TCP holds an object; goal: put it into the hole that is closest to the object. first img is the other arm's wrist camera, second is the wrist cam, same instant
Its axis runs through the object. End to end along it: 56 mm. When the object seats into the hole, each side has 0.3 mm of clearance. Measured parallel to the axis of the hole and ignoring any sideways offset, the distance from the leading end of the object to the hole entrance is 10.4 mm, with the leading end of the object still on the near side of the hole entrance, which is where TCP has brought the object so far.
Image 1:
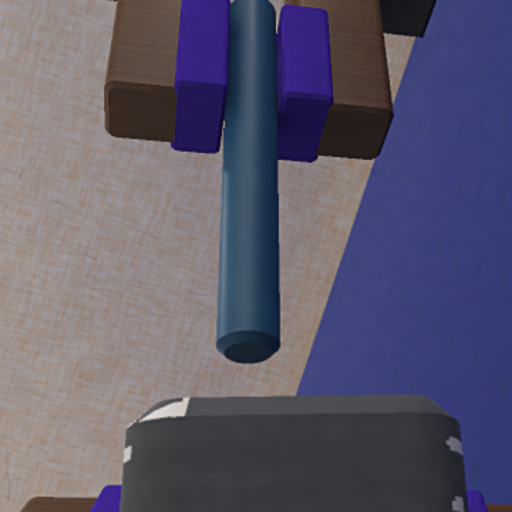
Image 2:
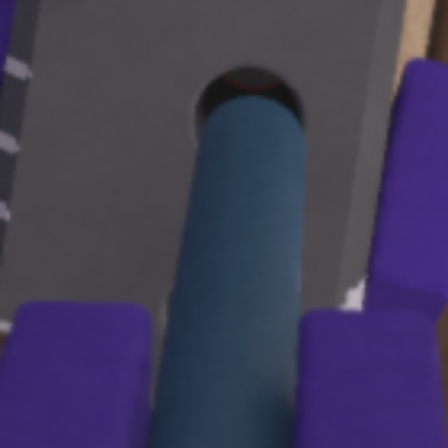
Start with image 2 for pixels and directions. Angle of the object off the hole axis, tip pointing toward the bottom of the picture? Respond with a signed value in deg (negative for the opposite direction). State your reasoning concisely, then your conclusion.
Tip at (252,142)
30 mm back along its center line: (227,374)
If it were straight, that would be at (238,295)
The difference has a component of 80.7 px toward the bottom of the picture
At about 19.63 px/mm, that's 80.7 / 19.63 = 4.1 mm
Its back end leans asin(4.1 / 30) = 8° that way, so its tip points toward the top of the picture
=> -8

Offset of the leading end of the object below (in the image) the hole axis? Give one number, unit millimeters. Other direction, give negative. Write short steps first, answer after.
Tip at (252,142), hole at (247,122)
Gap along the axis ≈ 10.4 mm
Pushed straight in, it lands at (255,104)
Its miss has a component of 17.6 px toward the top of the picture
Scale that way ≈ 13.92 px/mm
Offset = 17.6 / 13.92 = 1.3 mm
=> -1.3

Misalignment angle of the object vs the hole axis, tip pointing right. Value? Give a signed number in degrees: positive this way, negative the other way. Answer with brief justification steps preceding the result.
Tip at (252,142)
30 mm back along its center line: (227,374)
If it were straight, that would be at (238,295)
The difference has a component of 10.4 px left
At about 19.55 px/mm, that's 10.4 / 19.55 = 0.5 mm
Its back end leans asin(0.5 / 30) = 1° that way, so its tip points right
=> +1
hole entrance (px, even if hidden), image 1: (251,453)
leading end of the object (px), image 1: (248,353)
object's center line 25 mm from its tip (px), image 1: (250,174)
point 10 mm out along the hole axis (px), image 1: (252,360)
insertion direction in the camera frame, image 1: [0.04, 0.88, -0.47]
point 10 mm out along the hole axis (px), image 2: (242,159)
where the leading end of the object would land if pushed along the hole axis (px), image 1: (247,450)
